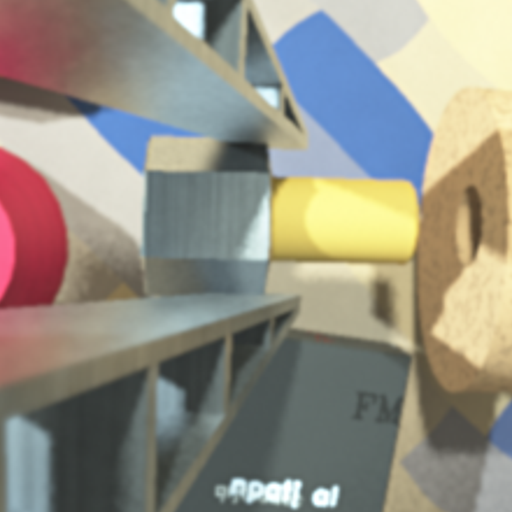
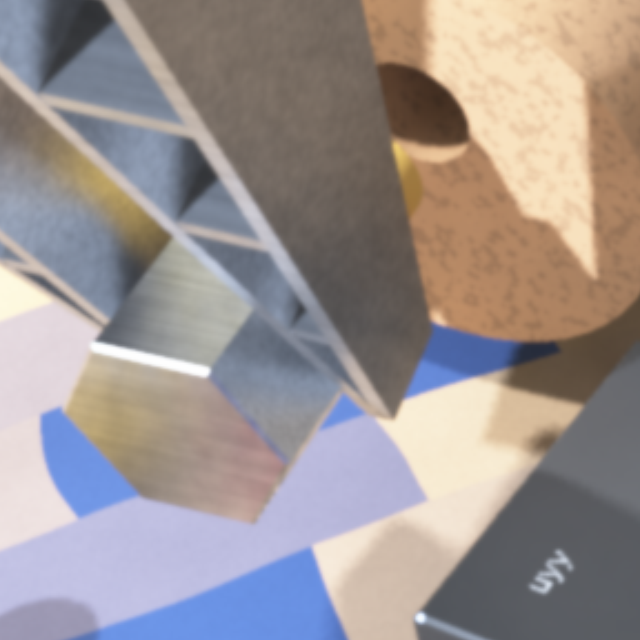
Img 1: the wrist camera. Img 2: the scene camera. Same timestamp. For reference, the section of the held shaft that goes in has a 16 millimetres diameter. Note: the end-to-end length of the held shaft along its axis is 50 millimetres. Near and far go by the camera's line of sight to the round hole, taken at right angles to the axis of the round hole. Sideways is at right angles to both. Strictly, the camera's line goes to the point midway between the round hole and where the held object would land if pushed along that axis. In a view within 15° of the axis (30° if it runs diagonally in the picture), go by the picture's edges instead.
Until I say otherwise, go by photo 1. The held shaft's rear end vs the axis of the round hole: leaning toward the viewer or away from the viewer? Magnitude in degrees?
0°

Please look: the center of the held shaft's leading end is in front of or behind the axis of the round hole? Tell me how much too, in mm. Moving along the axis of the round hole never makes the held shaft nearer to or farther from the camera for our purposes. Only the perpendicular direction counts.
0.7 mm in front

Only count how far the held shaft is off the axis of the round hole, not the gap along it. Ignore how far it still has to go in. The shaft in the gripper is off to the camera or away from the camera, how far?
To the camera, 0.7 mm.

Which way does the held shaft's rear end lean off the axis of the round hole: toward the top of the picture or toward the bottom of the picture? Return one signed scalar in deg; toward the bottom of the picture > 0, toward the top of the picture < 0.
+1
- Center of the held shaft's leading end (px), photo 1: (409, 223)
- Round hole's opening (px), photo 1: (468, 226)
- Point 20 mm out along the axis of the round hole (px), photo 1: (368, 220)
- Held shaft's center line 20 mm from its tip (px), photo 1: (305, 219)
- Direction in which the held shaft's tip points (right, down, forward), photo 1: [1.00, 0.02, 0.09]
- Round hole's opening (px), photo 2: (413, 112)
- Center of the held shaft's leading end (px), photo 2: (368, 167)
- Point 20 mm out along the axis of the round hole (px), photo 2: (338, 210)
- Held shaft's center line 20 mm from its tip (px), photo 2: (293, 270)
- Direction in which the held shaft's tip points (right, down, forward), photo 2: [0.30, -0.66, 0.68]
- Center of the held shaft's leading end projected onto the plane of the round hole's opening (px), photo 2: (412, 108)
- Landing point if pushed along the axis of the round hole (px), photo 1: (470, 226)
